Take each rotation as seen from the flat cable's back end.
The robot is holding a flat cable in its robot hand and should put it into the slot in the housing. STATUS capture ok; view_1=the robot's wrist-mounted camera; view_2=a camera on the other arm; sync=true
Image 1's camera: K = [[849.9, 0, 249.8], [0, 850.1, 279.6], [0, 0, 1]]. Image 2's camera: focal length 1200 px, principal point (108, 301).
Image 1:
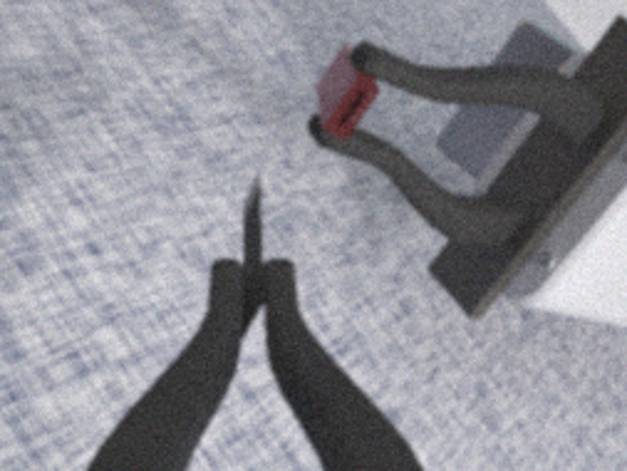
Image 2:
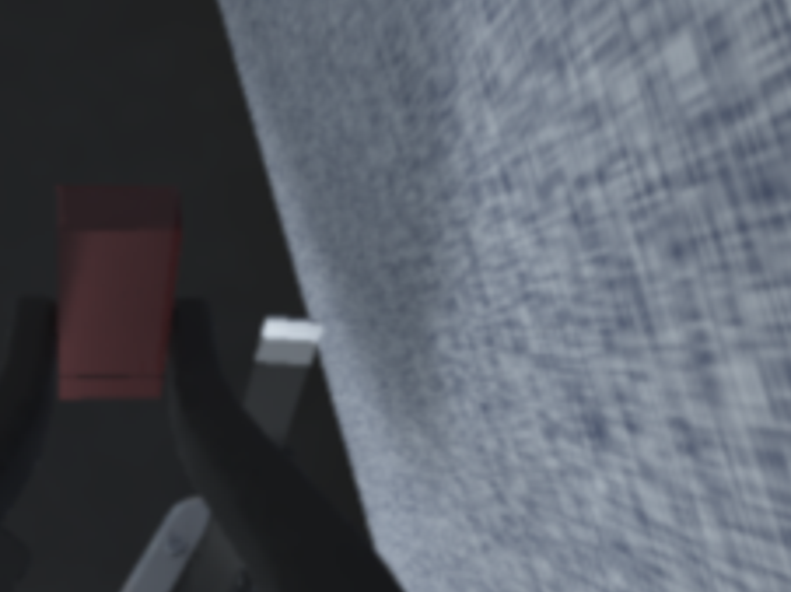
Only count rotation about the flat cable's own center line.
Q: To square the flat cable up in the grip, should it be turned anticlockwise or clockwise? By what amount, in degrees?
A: anticlockwise, 26.6°

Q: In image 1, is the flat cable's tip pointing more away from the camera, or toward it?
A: away

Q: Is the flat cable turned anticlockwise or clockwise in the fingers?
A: clockwise
